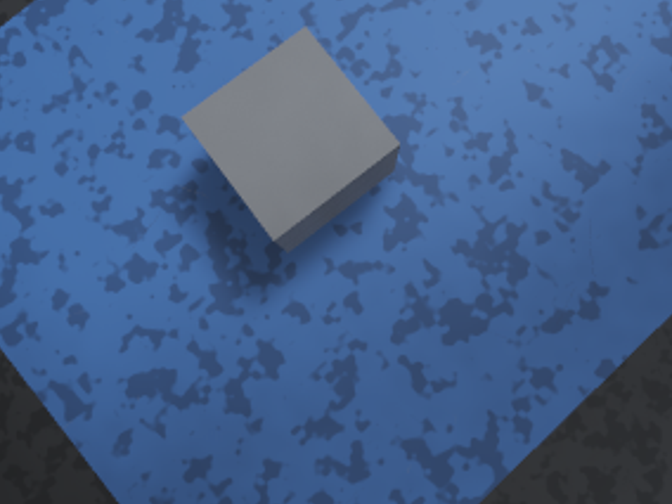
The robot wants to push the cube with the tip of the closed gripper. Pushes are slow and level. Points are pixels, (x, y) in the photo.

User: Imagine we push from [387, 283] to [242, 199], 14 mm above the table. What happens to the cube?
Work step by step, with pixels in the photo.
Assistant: In the photo, it goes mostly left.
The center of mass is at [296, 146]. Projected to the push's height, it's at [298, 152].
The push's line passes below the center of mass.
Pushing left, below the center of mass, turns it clockwise.
Answer: It slides, and turns clockwise by about 45° (seen from above).
